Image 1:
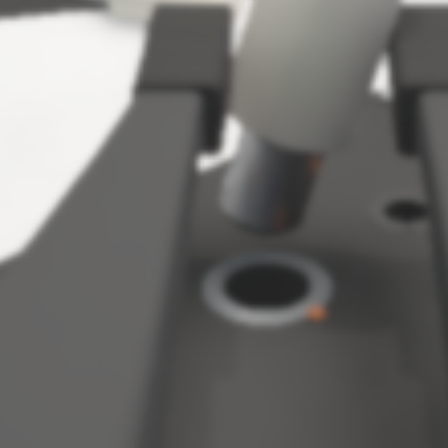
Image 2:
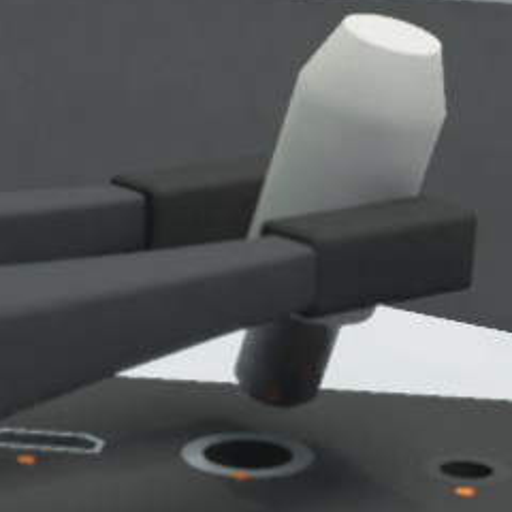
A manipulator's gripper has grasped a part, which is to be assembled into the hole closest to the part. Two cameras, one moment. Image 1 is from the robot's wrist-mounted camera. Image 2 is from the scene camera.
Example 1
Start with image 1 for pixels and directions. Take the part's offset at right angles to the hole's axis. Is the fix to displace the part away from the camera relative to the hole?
No

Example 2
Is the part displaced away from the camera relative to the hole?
Yes

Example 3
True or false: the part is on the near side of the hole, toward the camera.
False

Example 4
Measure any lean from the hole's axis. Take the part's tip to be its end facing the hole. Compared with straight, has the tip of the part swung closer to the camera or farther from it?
closer

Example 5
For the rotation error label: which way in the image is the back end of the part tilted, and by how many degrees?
Right, 16°

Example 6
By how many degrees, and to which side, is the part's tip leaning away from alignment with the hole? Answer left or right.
16 degrees, left

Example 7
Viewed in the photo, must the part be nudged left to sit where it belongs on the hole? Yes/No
No

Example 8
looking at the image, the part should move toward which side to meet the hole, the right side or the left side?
the right side

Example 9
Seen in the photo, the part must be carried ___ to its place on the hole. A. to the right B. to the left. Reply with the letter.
A
